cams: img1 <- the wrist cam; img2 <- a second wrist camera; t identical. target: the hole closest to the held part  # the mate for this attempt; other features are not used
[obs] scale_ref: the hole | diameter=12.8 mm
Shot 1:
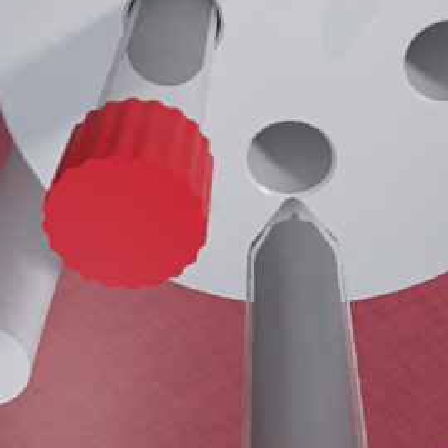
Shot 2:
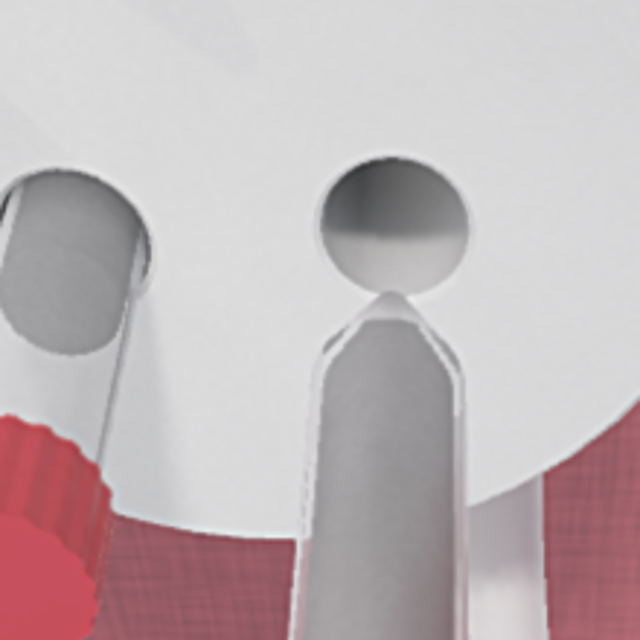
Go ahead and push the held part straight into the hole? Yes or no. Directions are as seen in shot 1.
Yes. It's lined up and straight, so slide it straight in.
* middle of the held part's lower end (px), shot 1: (292, 206)
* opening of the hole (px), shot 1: (289, 160)
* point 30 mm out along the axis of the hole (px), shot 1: (296, 307)
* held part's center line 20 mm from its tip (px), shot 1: (297, 313)
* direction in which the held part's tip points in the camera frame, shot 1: [0.00, -0.42, 0.91]
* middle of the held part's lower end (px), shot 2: (391, 307)
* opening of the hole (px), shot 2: (394, 233)
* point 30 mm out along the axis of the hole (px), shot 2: (388, 453)
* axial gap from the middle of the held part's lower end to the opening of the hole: 11.4 mm
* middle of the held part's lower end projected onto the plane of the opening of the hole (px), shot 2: (393, 231)
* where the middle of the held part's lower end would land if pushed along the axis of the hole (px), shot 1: (290, 159)
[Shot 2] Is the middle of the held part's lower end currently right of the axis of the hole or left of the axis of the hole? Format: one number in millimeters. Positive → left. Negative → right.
0.1
